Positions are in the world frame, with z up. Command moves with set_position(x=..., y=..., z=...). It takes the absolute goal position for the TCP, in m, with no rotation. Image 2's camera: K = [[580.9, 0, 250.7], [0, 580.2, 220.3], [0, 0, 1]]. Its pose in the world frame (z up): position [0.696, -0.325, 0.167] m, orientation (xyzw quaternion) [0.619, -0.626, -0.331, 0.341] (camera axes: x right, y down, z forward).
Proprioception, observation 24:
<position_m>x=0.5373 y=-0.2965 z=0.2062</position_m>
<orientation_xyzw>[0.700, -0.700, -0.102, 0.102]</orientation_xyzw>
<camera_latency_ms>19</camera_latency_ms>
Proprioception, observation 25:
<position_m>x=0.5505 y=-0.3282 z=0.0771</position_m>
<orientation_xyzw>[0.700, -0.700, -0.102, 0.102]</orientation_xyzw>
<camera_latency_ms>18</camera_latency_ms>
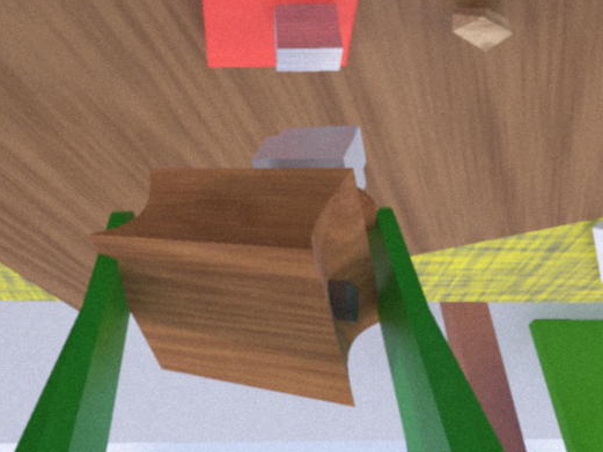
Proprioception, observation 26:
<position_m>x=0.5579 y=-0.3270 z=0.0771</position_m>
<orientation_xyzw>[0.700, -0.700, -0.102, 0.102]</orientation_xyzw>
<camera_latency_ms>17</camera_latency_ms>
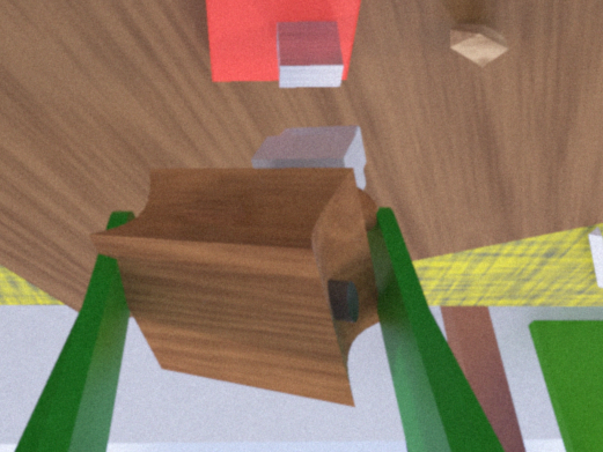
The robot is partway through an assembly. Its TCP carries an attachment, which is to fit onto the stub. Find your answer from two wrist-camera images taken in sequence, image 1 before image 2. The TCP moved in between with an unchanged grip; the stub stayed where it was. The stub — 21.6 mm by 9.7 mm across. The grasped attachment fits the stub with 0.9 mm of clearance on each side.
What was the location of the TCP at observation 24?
x=0.5373 y=-0.2965 z=0.2062
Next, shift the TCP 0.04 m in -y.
set_position(x=0.5579, y=-0.3670, z=0.0771)
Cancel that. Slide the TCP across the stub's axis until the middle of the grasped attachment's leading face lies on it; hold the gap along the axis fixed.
set_position(x=0.5626, y=-0.3241, z=0.0771)
